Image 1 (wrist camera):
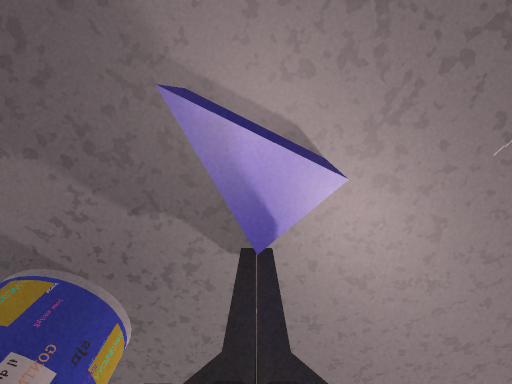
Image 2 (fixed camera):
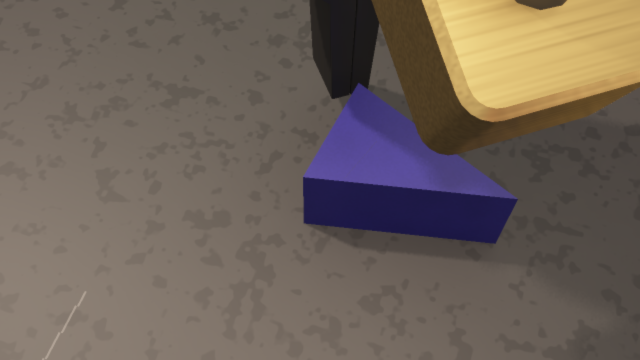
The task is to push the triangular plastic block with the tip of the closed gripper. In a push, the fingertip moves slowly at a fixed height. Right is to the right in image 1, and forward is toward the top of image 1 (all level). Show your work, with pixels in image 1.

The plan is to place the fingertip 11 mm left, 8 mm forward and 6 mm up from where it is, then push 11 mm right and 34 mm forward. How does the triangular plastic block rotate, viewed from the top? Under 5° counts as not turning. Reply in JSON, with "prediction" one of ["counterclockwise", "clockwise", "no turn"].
Center of mass: (258, 168)
Path: (228, 260) to (257, 175)
The line of the push goes through the center of mass.
The fingertip meets that side 46° from head-on, so it slides along it, and the force ends up right of the center of mass.
That turns it counterclockwise.
Answer: {"prediction": "counterclockwise"}
